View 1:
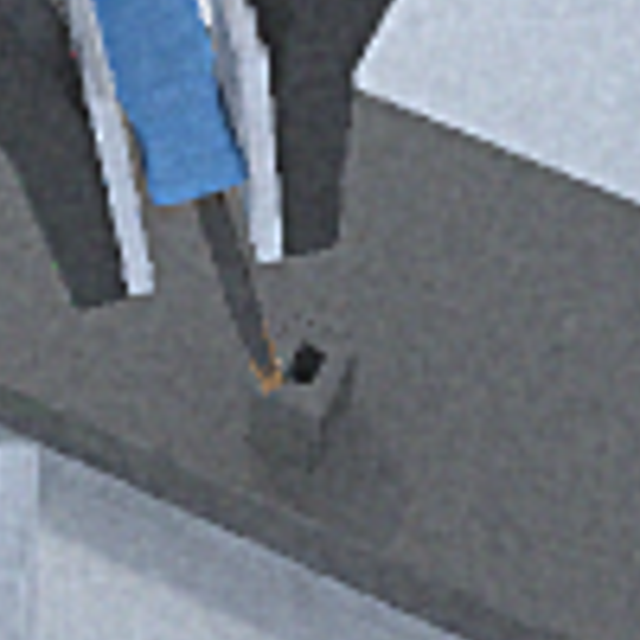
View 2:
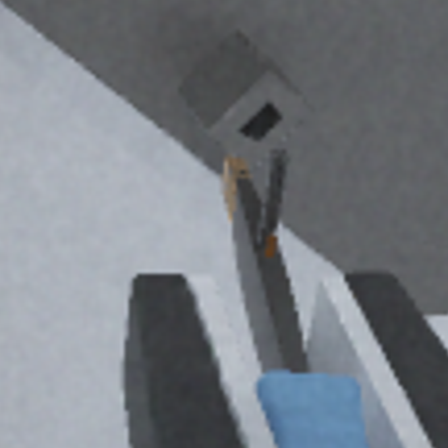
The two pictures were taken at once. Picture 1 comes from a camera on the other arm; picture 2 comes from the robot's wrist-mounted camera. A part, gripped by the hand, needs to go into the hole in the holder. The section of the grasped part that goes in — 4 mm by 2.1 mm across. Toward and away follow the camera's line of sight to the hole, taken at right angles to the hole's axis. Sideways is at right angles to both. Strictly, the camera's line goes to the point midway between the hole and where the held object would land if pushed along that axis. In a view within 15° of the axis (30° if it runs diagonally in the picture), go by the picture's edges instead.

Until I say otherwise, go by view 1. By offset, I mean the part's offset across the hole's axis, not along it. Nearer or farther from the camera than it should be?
nearer
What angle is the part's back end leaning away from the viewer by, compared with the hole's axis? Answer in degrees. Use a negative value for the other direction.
-3.1
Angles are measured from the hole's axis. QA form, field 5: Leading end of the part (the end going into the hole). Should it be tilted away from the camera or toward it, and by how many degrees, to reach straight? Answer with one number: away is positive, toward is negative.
-3.1°
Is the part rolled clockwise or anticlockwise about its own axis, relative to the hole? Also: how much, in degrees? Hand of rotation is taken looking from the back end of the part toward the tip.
Unclear from this view: somewhere between 17.0° anticlockwise and 47.0° anticlockwise. I'd look again from closer, or from another side.
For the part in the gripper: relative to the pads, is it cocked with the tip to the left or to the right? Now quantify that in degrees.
right, 5.7°
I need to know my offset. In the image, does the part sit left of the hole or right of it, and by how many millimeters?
Left of it, 3.5 mm
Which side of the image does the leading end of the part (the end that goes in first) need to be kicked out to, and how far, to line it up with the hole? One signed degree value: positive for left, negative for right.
10.0°
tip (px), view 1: (269, 373)
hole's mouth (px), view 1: (305, 365)
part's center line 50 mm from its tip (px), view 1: (173, 99)
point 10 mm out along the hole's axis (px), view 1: (310, 316)
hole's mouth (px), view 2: (261, 123)
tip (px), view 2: (233, 171)
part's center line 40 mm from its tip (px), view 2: (294, 398)
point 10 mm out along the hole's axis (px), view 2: (292, 165)
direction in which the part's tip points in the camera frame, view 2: [0.09, -0.47, 0.88]
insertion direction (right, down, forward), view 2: [-0.09, -0.48, 0.88]
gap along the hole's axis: 5.6 mm
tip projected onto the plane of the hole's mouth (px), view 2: (217, 147)
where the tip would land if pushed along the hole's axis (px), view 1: (267, 399)
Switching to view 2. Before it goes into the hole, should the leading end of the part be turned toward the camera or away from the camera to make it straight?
toward
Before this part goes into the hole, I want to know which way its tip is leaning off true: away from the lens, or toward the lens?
Away from the lens
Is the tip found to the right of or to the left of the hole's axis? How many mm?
left, 5.4 mm
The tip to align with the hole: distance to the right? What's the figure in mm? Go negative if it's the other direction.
+5.4
